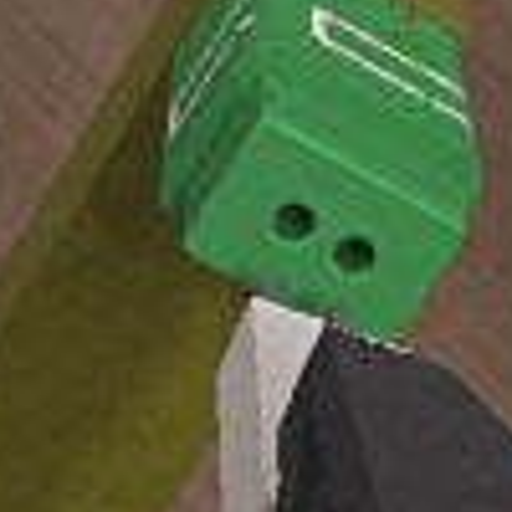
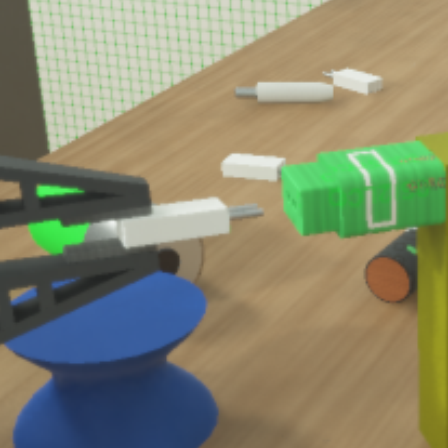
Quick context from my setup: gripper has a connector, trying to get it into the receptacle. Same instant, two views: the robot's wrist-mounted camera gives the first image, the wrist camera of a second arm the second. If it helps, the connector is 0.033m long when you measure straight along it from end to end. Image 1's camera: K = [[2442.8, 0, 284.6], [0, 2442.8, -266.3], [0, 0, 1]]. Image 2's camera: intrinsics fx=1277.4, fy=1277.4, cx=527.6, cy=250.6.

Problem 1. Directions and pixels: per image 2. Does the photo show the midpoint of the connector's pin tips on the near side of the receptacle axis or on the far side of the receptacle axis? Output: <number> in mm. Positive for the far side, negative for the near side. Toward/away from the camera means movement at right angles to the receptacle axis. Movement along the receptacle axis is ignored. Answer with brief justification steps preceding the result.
Image 2: tip at [259, 209], receptacle at [291, 201]
Image 1: tip at [305, 300], receptacle at [323, 241]
Let g be the gap along the axis, d the offset away from image 2's camera, and s the offset downward in image 2
s ≈ 1.0 mm
In image 2 it looks 7.7 mm out along the axis: 0.98 g + 0.22 d = 7.7
In image 1 it looks -1.5 mm across the axis (right is positive): -0.98 d - 0.18 s = -1.5
Solving: g = 7.6 mm, d = 1.3 mm
So: 1.3
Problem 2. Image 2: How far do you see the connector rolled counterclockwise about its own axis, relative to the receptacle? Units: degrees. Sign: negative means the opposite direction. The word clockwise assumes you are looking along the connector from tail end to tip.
8
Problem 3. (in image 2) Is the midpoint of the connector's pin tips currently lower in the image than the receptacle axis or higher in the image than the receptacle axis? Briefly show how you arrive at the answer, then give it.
Tip at [259, 209], receptacle at [291, 201]
Gap along the axis ≈ 7.6 mm
Pushed straight in, it lands at [290, 205]
Its miss has a component of 4.2 px toward the bottom of the picture
Scale that way ≈ 4.09 px/mm
Offset = 4.2 / 4.09 = 1.0 mm
So: Lower
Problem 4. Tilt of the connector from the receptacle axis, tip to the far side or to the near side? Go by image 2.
Far side
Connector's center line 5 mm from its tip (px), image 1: [309, 334]
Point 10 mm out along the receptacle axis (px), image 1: [327, 304]
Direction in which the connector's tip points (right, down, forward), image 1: [-0.05, -0.23, 0.97]
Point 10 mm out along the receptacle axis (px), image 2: [250, 206]
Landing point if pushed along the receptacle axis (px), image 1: [303, 252]
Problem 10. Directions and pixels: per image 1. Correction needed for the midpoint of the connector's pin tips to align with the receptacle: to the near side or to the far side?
Near side
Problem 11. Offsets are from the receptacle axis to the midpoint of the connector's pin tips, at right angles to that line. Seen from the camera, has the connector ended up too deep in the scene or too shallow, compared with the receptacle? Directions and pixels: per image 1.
Too deep
